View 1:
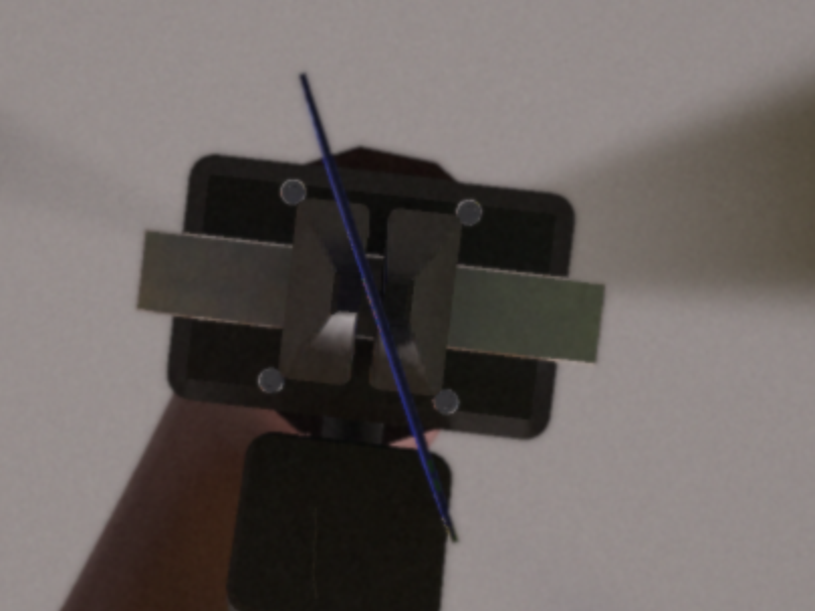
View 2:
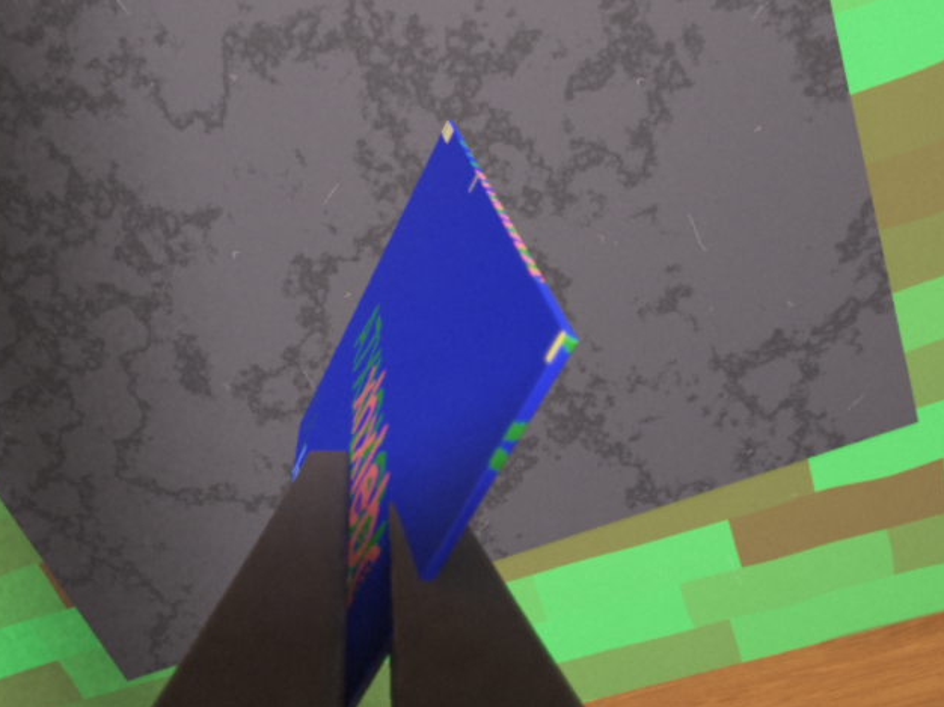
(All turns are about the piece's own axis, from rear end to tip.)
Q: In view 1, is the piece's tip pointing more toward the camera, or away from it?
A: Toward
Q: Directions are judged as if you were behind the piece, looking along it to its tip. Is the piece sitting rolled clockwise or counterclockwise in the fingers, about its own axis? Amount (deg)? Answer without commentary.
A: Clockwise, 25°
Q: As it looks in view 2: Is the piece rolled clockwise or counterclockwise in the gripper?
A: Clockwise
